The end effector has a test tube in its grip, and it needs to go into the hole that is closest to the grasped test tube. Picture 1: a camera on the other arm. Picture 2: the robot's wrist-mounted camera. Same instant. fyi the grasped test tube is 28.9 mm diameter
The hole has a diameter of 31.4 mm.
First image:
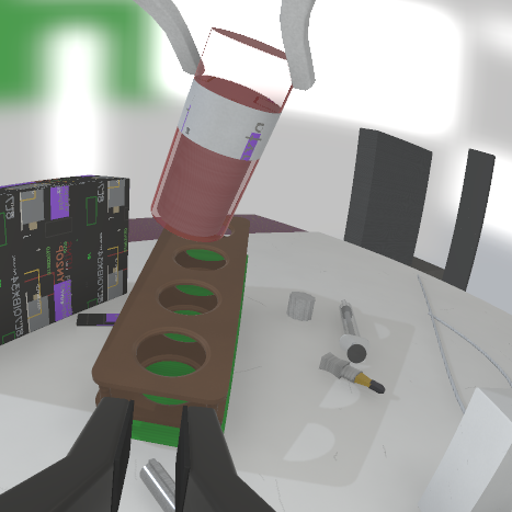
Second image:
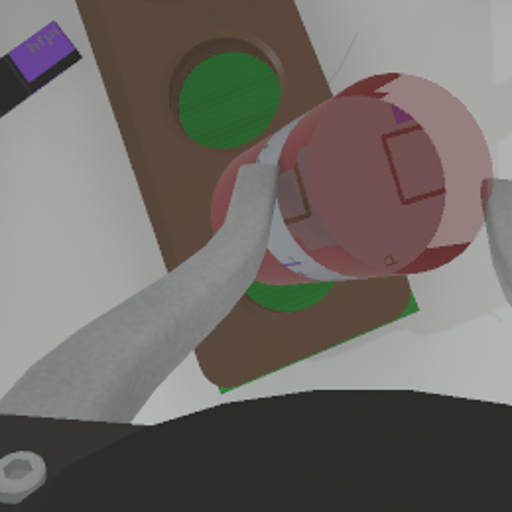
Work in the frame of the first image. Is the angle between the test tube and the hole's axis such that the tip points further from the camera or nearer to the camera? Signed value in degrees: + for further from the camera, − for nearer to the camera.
+9
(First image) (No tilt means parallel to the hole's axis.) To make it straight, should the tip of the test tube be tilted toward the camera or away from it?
The tip should be tilted 9° toward the camera.
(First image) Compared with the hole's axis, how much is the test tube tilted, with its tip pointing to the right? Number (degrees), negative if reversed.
-16
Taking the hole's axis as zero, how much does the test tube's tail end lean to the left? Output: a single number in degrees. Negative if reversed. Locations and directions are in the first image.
-16
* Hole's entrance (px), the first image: (171, 350)
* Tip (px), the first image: (187, 220)
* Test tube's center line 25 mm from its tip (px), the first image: (210, 163)
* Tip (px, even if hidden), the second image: (278, 212)
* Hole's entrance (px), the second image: (283, 250)
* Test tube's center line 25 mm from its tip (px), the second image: (313, 201)
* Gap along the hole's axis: 60.5 mm
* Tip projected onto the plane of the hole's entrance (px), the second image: (292, 230)
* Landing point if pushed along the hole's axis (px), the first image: (181, 346)
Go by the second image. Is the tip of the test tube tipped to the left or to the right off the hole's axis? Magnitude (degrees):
19° left
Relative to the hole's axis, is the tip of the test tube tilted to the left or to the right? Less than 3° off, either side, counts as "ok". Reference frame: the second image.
Left
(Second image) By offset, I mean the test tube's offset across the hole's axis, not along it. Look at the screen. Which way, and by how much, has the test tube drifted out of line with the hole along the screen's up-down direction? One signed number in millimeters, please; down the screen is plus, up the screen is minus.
-5.2 mm
